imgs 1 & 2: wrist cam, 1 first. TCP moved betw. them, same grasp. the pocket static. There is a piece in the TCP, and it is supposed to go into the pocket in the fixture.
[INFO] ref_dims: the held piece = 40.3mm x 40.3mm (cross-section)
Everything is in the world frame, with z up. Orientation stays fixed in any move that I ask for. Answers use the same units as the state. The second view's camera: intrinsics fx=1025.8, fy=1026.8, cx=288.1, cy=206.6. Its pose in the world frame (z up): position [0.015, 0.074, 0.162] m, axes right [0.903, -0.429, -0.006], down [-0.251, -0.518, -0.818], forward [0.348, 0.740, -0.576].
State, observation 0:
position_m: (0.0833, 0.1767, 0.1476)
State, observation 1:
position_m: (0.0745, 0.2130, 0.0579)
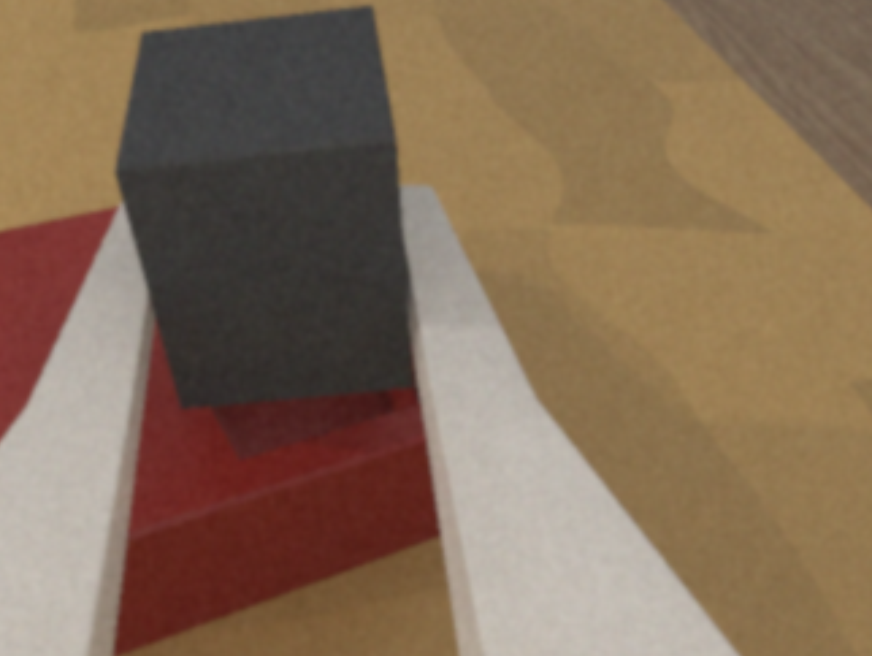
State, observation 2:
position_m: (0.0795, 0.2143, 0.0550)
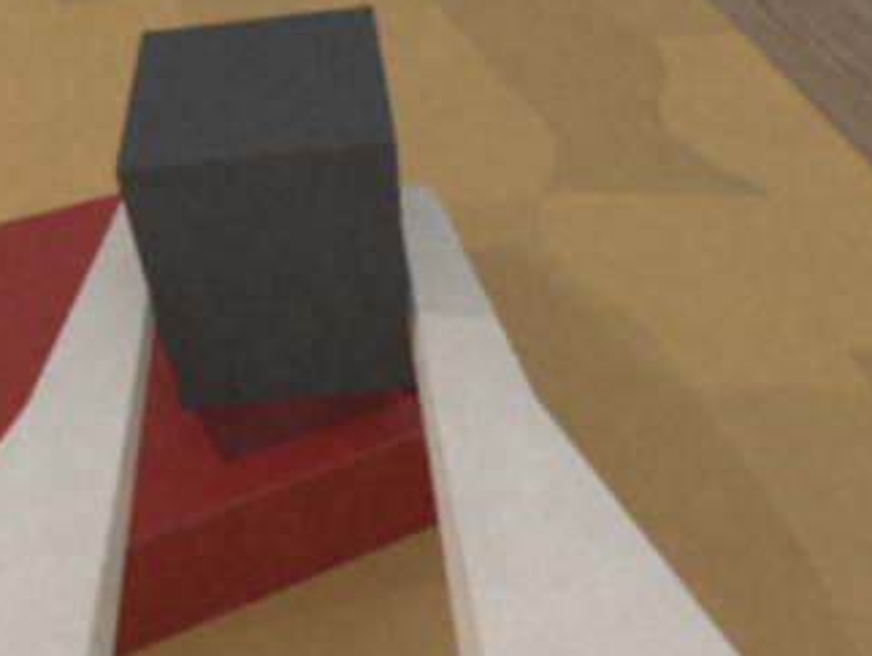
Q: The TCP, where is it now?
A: (0.0795, 0.2143, 0.0550)
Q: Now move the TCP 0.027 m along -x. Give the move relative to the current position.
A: (-0.0270, 0.0000, 0.0000)
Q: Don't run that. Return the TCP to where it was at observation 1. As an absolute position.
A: (0.0745, 0.2130, 0.0579)
